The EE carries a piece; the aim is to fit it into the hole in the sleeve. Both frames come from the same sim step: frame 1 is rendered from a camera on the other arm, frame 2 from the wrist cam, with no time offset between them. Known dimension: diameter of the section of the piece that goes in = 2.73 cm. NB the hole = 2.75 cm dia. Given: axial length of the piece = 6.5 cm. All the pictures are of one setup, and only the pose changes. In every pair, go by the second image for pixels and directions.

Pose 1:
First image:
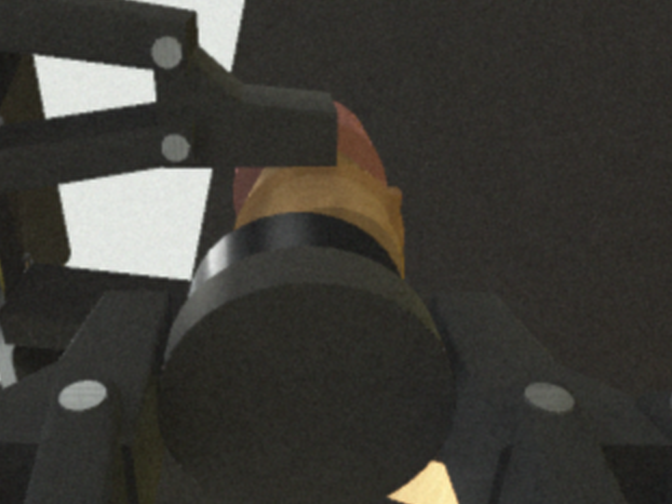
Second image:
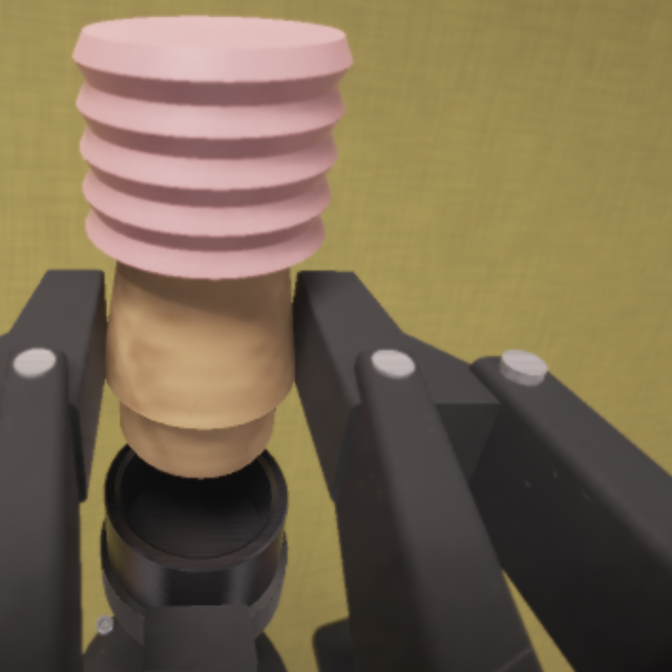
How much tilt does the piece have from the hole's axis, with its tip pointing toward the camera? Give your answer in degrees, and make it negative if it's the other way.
0
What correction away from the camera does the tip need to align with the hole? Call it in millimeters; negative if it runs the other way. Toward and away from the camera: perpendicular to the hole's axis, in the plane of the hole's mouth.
-5
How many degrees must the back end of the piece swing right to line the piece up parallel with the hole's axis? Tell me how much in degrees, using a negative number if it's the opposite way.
0
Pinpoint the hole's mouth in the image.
(195, 483)

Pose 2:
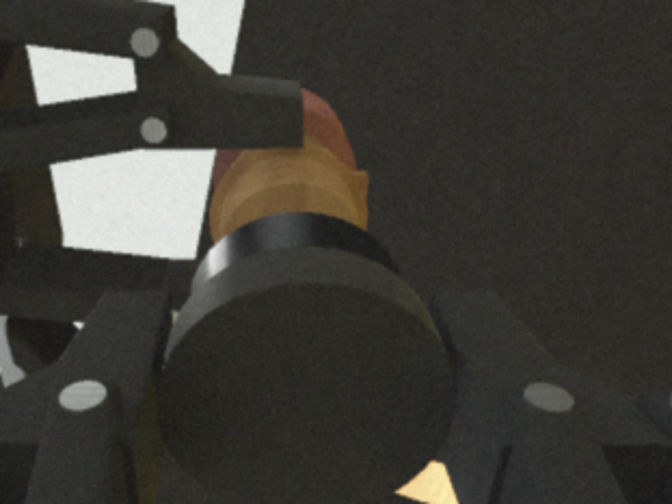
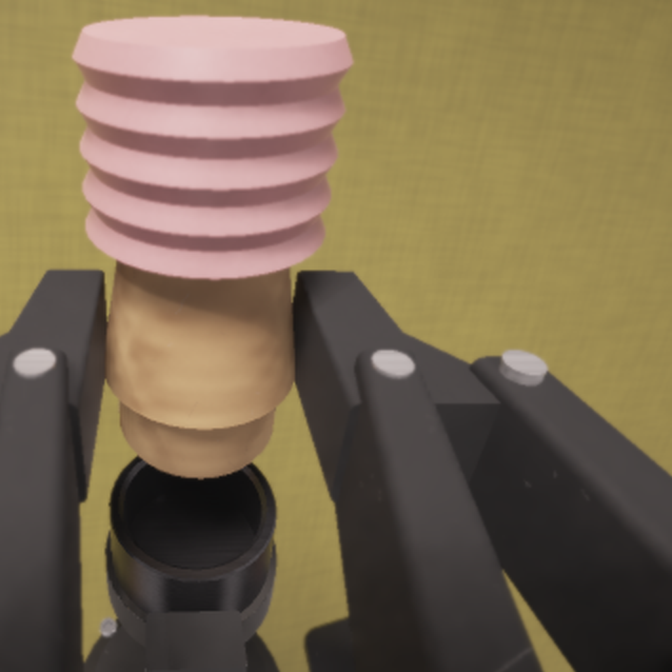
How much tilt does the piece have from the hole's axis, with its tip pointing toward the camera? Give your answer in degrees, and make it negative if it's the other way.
0
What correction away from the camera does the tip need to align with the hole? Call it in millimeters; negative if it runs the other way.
0
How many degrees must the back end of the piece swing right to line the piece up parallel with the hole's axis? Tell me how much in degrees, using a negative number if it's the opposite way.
0
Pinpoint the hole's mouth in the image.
(192, 500)

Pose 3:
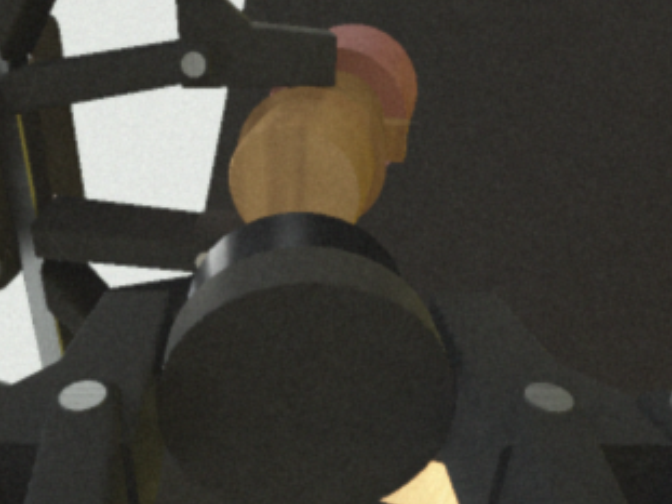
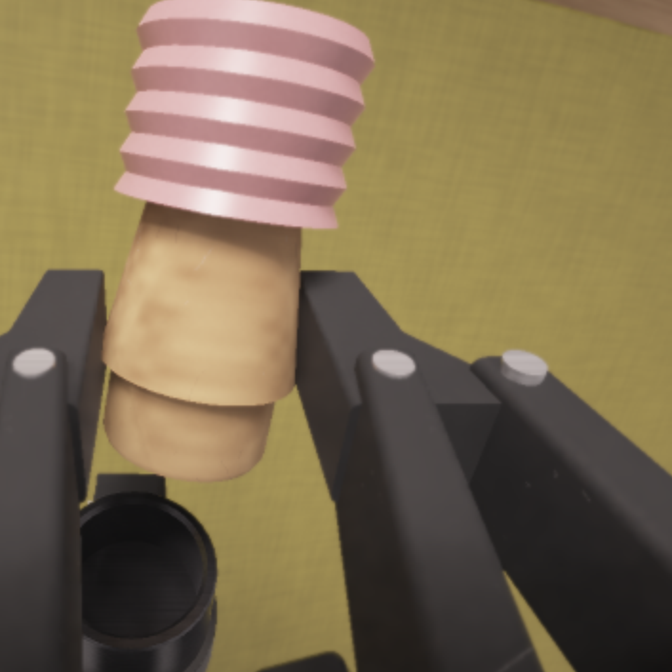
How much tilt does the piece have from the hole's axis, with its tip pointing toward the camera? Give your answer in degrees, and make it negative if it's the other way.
+18
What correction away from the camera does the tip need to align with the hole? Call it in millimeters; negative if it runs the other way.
-1
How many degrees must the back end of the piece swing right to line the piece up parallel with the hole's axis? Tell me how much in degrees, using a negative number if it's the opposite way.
-5
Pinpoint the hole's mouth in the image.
(133, 560)

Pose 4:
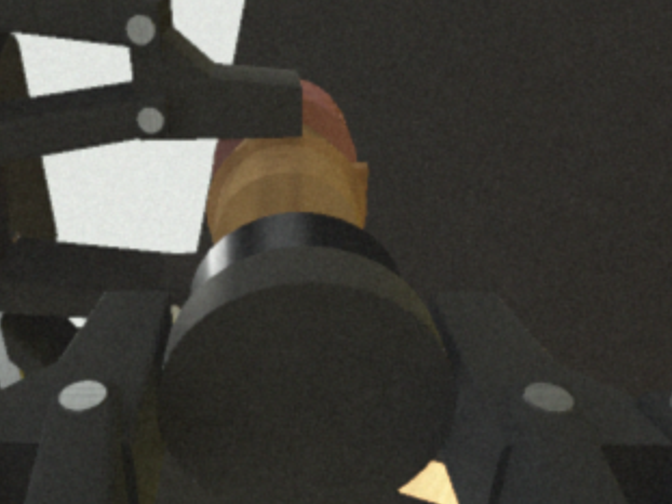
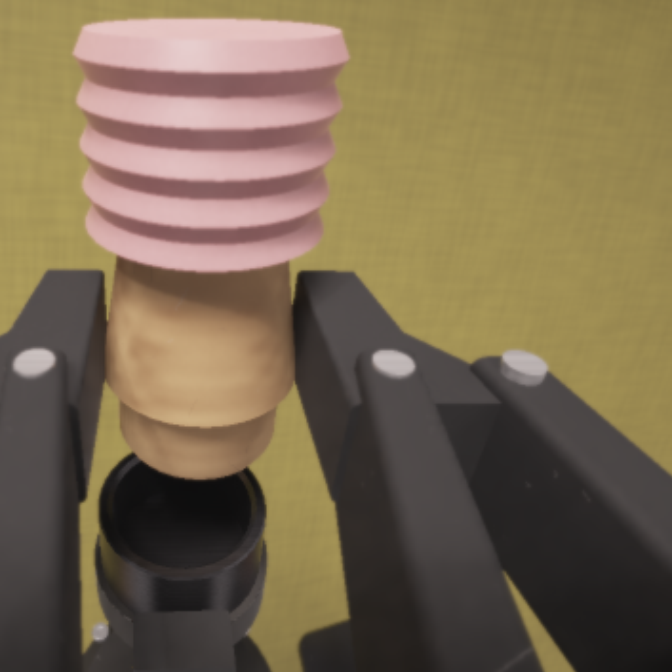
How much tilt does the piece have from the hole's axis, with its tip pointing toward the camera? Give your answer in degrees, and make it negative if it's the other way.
+1
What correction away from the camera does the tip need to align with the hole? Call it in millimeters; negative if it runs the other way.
+1
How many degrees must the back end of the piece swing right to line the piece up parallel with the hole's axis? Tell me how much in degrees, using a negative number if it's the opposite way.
0
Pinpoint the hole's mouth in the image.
(182, 499)

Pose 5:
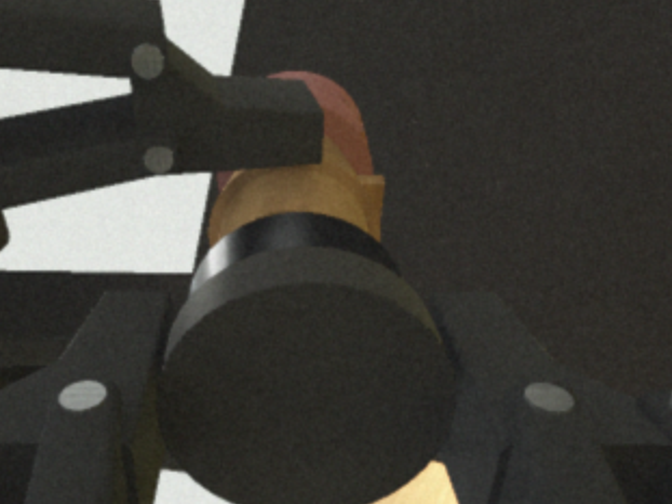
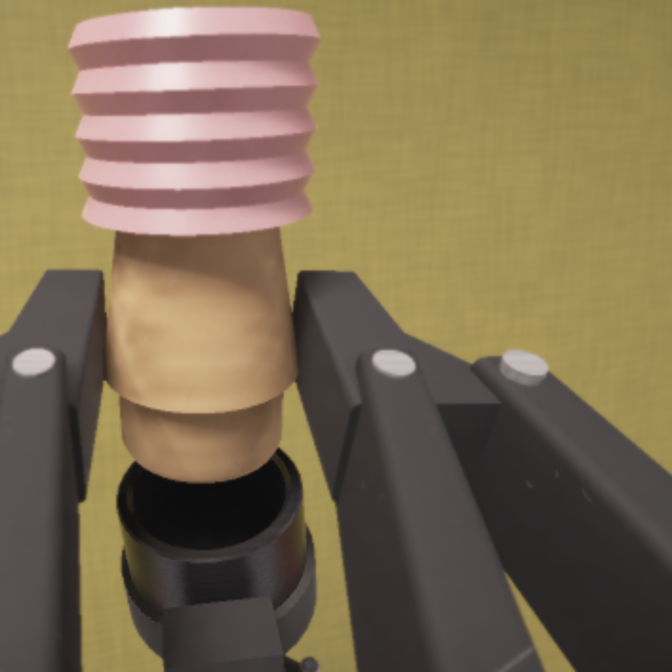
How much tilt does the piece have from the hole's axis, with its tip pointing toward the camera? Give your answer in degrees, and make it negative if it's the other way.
+3
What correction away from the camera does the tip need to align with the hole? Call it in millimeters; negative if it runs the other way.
0
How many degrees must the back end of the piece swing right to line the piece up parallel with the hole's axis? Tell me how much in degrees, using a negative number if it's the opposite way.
-6
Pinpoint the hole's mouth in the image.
(207, 483)
